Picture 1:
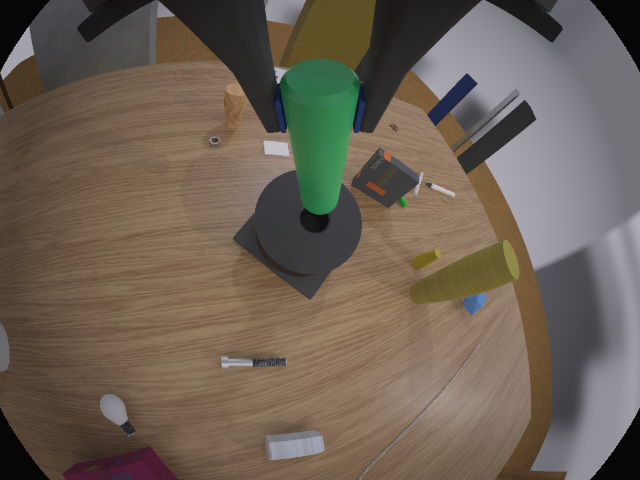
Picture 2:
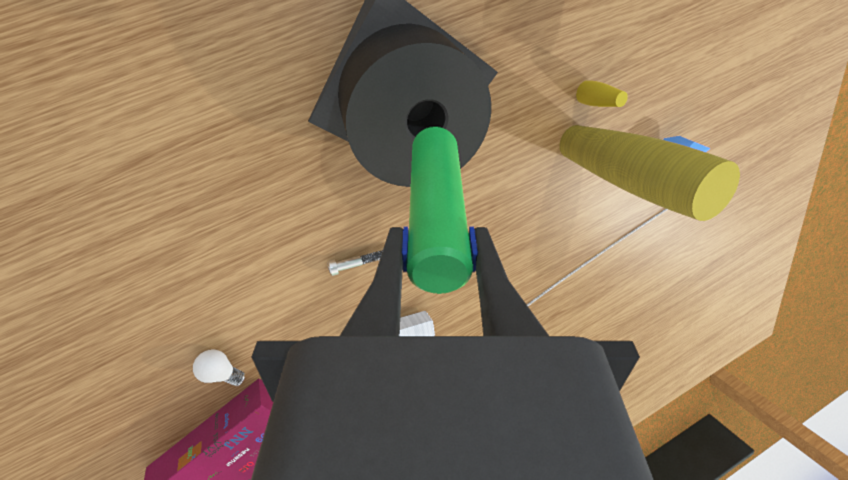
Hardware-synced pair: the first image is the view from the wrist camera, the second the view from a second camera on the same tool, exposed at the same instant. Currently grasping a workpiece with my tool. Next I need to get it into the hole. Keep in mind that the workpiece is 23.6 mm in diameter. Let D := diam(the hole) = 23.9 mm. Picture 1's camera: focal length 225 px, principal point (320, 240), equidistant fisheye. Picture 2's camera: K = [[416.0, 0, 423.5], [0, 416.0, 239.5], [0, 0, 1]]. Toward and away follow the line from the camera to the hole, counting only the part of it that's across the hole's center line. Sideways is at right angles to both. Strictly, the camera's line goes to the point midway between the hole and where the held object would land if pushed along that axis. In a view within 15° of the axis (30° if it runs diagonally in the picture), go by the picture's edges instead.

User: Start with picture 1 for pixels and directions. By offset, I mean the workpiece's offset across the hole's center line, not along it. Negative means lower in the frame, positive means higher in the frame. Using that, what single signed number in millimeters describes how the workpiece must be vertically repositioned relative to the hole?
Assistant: -2 mm
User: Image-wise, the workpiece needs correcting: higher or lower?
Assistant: Lower
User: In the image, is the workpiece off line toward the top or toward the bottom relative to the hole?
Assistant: Toward the top
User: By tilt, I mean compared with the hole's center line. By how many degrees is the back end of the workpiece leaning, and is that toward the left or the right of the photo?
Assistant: 15°, toward the left.
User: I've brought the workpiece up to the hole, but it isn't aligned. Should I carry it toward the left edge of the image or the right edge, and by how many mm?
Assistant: The right edge, 5 mm
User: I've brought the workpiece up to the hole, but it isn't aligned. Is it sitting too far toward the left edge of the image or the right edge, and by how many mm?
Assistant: The left edge, 5 mm
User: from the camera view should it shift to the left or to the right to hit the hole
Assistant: to the right
